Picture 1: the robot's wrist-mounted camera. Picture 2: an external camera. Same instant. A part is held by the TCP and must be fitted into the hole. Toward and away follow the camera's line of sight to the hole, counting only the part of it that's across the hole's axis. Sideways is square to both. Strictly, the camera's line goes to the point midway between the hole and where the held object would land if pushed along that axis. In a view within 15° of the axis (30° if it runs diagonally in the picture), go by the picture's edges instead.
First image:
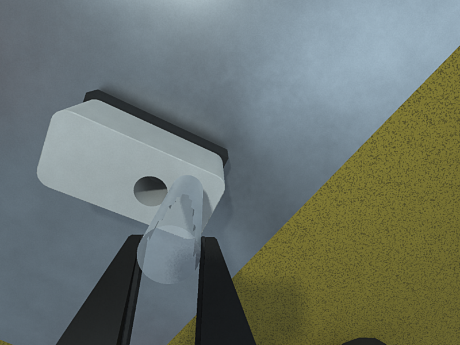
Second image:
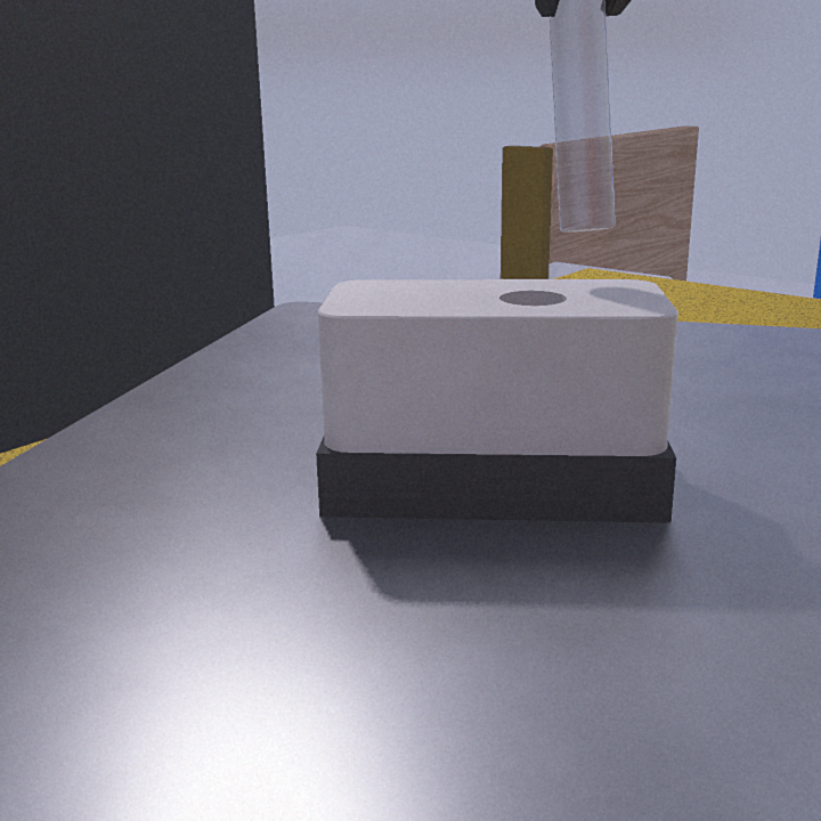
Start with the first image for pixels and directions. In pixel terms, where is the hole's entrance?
(150, 191)

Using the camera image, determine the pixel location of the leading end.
(187, 190)

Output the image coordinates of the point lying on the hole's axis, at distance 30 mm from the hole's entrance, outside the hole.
(139, 216)

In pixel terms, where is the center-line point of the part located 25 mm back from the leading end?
(183, 202)

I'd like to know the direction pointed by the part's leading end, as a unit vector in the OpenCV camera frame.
[-0.08, -0.17, 0.98]

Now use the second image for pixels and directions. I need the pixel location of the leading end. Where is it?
(587, 230)

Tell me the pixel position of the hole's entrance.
(532, 297)

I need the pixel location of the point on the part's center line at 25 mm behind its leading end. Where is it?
(583, 150)

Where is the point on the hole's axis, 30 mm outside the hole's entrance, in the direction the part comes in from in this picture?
(535, 199)

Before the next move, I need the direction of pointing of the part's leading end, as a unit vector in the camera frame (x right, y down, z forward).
[0.07, 0.99, 0.13]

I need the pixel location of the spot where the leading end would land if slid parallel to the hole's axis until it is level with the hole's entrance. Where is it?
(585, 284)

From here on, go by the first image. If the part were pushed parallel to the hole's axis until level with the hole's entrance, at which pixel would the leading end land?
(189, 177)

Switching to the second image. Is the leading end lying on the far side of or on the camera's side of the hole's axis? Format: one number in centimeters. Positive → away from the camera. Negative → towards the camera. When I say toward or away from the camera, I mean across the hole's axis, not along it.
2.0

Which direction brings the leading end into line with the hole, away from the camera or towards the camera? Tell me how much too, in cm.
2.0 cm towards

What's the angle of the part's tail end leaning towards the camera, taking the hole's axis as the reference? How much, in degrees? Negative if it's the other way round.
-11

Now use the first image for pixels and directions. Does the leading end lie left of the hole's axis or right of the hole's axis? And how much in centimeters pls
2.0 cm right

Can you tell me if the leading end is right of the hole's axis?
Yes
